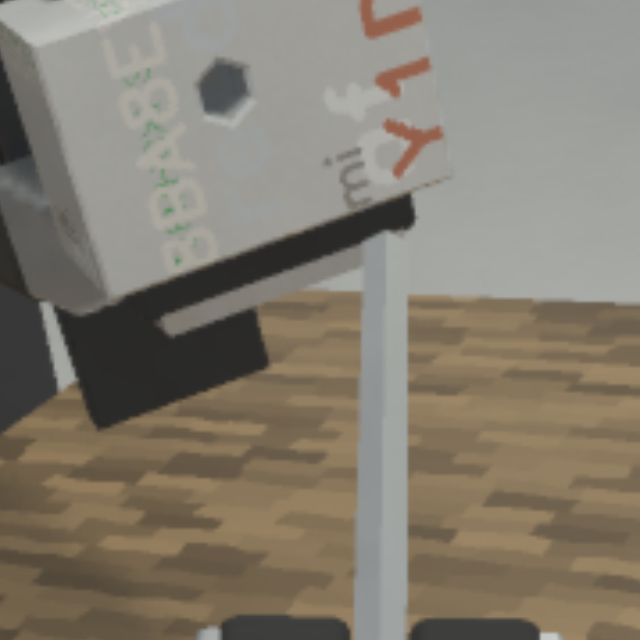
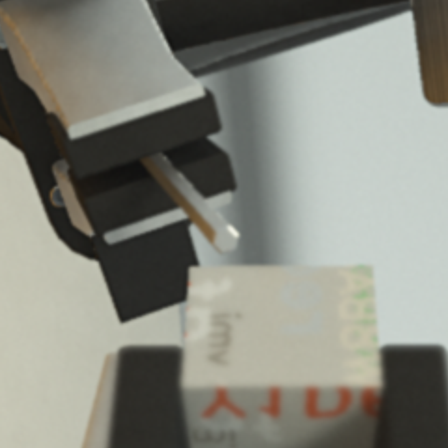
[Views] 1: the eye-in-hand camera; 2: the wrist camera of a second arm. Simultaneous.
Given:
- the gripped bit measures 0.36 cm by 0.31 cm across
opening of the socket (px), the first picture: [225, 92]
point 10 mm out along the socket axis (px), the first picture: [268, 120]
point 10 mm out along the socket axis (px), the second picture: [298, 302]
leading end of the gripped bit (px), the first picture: [386, 249]
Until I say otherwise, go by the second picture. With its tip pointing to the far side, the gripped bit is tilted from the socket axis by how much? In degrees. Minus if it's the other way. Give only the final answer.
-27
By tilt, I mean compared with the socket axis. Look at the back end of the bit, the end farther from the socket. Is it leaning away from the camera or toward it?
Away
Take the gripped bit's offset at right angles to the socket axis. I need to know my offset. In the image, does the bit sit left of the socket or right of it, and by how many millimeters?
Left of it, 9.1 mm
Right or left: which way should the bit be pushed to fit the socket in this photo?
It should be pushed to the right.
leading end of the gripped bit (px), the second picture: [225, 240]
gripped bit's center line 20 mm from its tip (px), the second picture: [189, 200]
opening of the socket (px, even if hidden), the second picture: [299, 365]
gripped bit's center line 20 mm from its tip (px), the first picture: [382, 456]
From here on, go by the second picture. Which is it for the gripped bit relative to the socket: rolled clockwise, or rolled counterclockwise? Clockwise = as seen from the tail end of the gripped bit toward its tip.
clockwise
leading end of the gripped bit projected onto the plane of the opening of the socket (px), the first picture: [309, 195]
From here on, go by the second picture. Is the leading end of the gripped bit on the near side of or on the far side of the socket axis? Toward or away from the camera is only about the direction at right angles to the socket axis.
near side
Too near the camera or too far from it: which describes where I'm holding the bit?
Too near the camera.
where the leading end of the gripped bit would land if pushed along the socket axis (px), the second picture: [221, 340]
